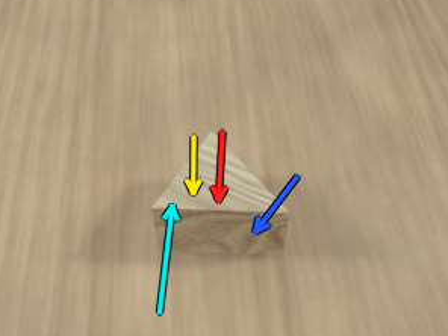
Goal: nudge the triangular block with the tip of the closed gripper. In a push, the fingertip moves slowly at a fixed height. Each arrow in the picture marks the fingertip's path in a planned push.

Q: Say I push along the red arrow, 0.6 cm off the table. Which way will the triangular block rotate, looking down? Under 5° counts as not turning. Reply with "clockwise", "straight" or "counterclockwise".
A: counterclockwise
